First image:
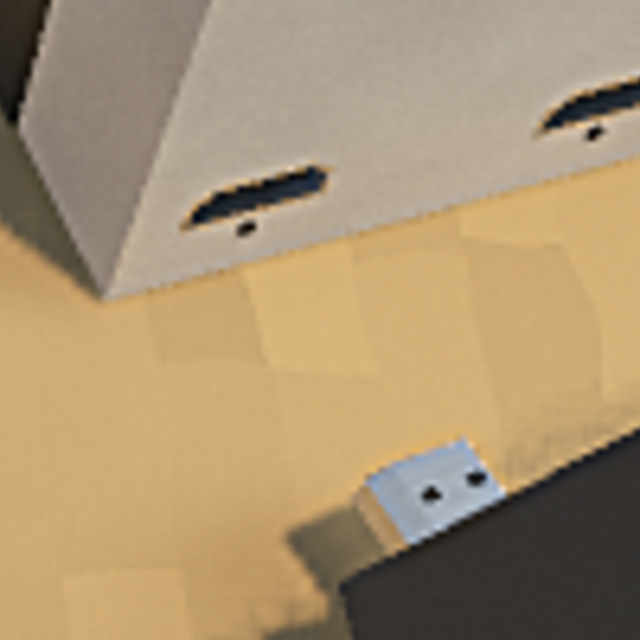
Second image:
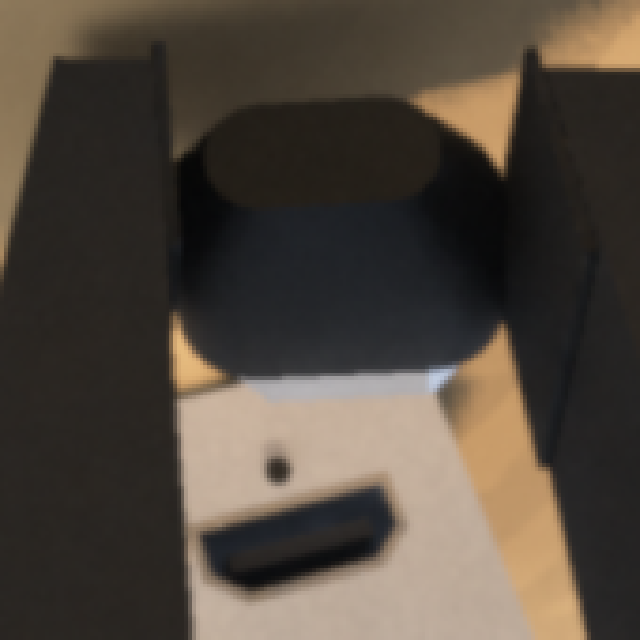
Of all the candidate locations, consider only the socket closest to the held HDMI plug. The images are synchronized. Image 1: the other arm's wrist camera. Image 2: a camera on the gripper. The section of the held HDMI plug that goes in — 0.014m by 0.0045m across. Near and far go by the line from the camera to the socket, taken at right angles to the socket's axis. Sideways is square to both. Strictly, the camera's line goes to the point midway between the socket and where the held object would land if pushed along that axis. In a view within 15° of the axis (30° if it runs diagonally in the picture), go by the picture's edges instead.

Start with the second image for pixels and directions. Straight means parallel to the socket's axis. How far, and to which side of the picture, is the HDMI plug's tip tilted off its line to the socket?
10° to the right
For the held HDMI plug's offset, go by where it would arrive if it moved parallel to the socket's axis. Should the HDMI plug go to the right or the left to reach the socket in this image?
The right
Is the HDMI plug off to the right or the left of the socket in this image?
The left
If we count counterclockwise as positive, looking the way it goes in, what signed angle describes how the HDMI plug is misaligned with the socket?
-16°
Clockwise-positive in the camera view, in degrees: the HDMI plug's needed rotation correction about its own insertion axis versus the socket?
-16°
